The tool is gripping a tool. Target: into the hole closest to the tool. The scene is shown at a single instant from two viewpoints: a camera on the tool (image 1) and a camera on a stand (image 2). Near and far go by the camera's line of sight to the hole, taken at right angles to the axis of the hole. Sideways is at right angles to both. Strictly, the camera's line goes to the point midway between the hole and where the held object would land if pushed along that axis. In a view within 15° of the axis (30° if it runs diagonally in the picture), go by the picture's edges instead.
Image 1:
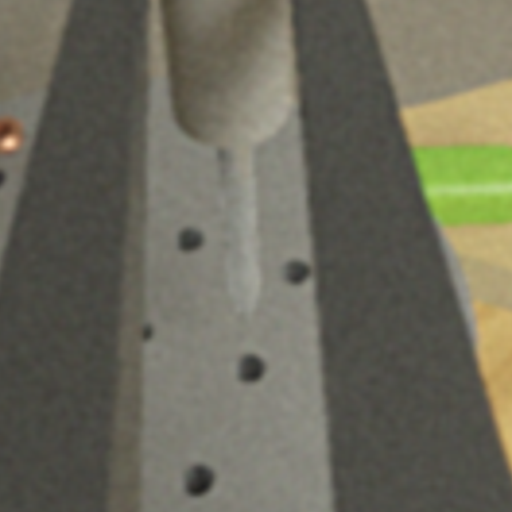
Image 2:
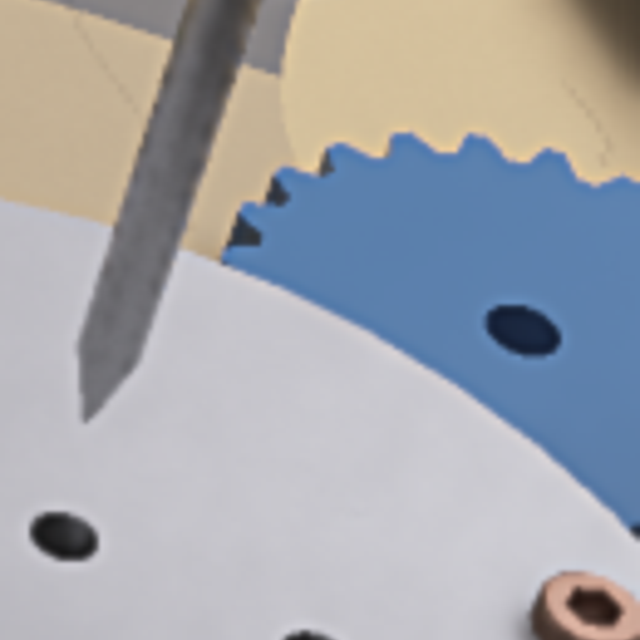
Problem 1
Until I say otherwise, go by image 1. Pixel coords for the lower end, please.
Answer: (246, 316)

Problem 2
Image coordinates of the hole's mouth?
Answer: (249, 368)

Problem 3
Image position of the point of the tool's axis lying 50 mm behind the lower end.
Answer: (224, 19)

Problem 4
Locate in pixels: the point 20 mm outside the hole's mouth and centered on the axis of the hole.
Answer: (242, 270)

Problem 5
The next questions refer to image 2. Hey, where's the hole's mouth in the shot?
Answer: (64, 536)

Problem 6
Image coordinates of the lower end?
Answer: (86, 419)

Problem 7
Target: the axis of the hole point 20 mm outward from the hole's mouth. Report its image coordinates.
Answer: (145, 294)

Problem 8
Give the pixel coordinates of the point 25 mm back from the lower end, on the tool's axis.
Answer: (193, 96)

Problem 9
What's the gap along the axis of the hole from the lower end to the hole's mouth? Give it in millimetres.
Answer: 10 mm

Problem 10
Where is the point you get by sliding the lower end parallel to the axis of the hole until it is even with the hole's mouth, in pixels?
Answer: (48, 533)

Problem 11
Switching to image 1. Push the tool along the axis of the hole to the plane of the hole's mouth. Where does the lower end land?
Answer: (250, 362)
